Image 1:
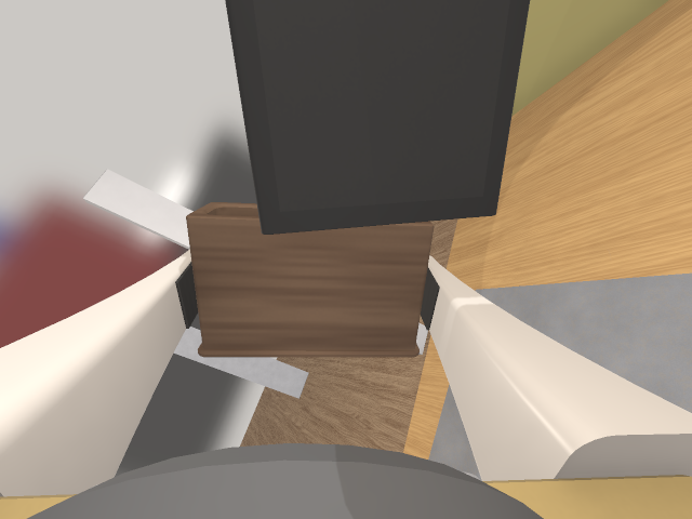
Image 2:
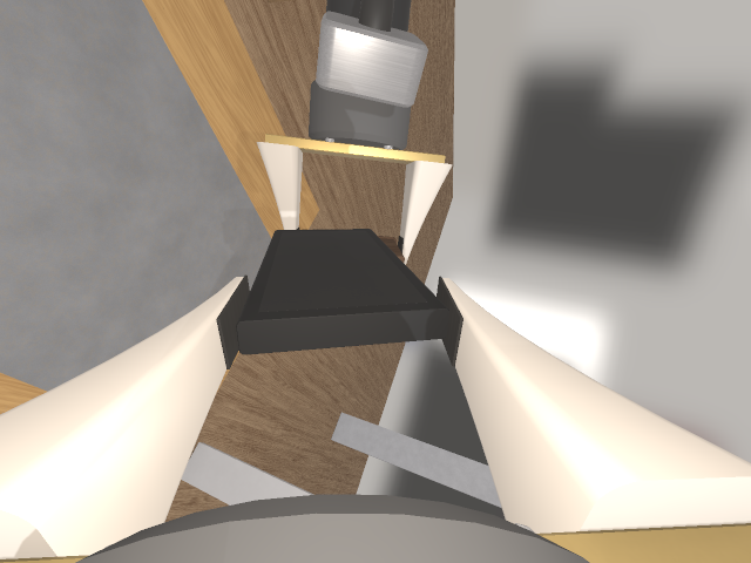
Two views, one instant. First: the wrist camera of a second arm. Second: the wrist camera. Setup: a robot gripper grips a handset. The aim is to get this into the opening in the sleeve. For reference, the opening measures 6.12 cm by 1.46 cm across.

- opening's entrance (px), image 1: (314, 212)
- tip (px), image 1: (380, 219)
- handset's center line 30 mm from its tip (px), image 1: (380, 78)
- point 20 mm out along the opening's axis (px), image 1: (316, 141)
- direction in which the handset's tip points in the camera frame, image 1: [0.04, 0.92, 0.40]
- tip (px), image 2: (324, 237)
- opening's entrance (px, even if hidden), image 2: (349, 269)
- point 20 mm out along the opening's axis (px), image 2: (350, 280)
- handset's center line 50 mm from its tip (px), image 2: (330, 260)
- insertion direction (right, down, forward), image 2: [-0.10, -0.37, 0.92]
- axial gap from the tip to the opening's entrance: 3.1 mm
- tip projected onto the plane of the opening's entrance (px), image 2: (324, 236)
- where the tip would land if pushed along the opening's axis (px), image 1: (379, 231)
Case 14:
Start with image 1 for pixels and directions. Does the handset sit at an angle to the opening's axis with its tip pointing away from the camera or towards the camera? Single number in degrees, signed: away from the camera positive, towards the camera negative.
3
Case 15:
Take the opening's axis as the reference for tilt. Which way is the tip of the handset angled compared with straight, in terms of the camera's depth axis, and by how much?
Away from the camera, 3°
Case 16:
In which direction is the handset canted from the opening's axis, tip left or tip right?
right
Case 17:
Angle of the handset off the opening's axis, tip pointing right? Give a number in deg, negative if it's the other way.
5
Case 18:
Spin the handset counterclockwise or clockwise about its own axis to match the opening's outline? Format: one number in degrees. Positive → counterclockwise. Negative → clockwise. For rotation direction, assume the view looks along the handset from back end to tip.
-5
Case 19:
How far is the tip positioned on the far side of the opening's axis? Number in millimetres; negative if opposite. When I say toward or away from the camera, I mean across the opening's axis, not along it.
-18.4
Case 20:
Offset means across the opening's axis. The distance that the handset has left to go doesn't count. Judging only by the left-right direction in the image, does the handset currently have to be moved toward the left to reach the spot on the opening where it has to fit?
Yes
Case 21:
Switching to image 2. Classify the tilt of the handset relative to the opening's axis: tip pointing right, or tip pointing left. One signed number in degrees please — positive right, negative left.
-6
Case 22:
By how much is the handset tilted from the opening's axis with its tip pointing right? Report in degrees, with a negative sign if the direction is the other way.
-6
